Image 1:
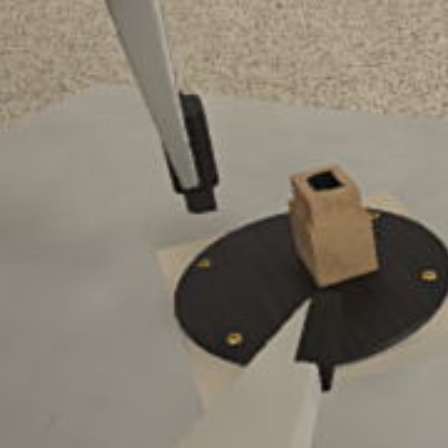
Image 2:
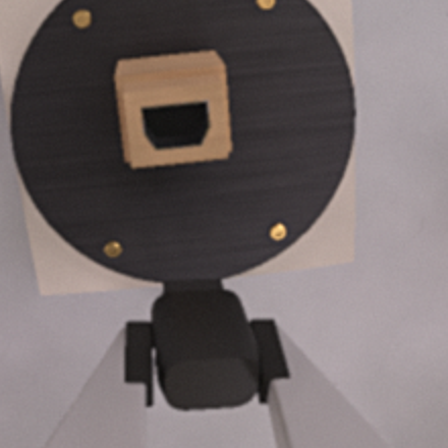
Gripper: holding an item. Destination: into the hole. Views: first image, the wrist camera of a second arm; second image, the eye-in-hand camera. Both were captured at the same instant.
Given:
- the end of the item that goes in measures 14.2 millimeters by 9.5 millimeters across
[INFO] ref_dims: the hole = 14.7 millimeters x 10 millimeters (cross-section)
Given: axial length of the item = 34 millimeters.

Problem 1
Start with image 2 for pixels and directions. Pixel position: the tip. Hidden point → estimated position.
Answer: (191, 295)
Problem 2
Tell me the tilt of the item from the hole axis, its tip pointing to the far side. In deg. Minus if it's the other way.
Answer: -1
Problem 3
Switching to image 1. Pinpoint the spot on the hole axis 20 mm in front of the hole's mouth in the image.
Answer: (315, 127)
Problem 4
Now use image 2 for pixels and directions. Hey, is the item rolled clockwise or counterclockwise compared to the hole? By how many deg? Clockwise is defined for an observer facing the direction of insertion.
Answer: 6° clockwise
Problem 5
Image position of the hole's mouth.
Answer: (176, 126)
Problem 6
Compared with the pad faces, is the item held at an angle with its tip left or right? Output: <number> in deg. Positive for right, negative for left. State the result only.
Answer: -3
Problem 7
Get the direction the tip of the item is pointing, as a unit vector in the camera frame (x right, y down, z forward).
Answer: [-0.05, -0.28, 0.96]
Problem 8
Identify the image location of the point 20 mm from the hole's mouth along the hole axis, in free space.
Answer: (182, 154)
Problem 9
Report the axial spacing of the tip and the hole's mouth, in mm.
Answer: 4
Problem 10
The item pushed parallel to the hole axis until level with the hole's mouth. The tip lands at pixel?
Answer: (190, 287)
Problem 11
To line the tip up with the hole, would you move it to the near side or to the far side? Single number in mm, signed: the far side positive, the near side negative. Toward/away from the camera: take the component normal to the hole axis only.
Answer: -42
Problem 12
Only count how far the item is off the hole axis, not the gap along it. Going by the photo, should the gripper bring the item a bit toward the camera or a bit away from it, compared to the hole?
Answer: A bit toward the camera, 42 mm.
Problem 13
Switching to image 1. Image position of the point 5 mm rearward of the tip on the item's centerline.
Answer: (198, 189)
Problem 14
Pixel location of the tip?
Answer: (201, 203)
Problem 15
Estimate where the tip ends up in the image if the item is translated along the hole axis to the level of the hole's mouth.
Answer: (203, 212)
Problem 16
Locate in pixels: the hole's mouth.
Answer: (323, 181)
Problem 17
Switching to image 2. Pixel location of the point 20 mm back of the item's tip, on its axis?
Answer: (202, 343)
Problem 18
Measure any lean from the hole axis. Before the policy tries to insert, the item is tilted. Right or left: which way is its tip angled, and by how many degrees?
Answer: Left, 3 degrees
